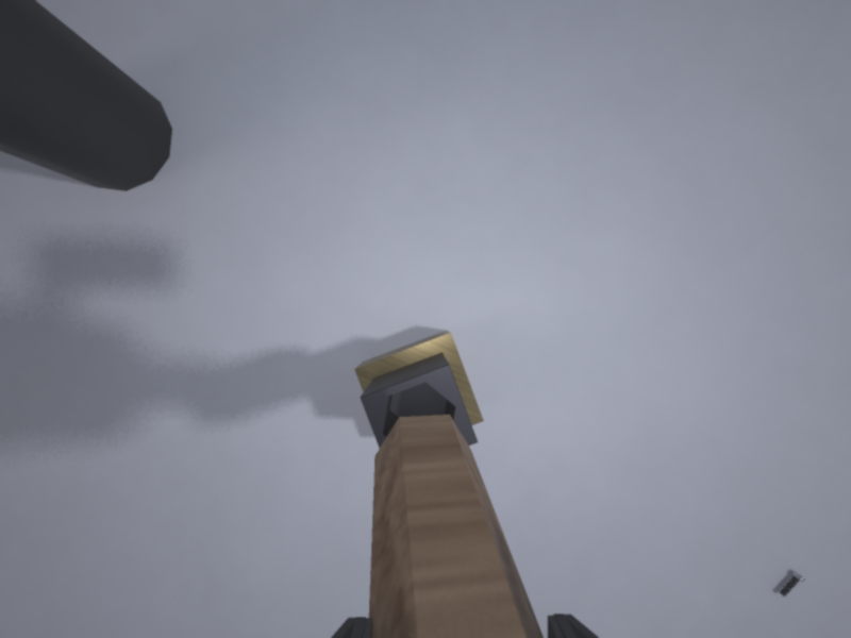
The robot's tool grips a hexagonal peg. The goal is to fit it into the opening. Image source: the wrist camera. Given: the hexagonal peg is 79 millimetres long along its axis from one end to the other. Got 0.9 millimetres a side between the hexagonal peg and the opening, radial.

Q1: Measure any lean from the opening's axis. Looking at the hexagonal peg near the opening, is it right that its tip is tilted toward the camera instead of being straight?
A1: Yes
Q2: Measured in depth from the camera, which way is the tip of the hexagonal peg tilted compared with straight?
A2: Toward the camera
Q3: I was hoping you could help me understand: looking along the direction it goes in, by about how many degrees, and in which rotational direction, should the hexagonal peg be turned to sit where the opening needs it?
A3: 21° counterclockwise
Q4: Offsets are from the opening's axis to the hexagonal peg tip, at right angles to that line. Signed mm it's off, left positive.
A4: -1.6 mm
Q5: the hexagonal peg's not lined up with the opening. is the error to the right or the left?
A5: to the right
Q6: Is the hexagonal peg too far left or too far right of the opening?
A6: right
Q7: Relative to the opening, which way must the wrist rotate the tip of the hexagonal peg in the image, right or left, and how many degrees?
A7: Right, 6 degrees
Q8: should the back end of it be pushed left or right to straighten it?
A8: left
